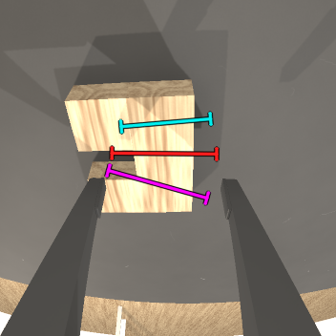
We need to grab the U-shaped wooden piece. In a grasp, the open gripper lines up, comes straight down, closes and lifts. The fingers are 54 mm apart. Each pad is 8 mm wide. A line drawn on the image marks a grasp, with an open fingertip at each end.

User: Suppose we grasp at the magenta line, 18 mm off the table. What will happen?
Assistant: The fingers miss it, and close on air.
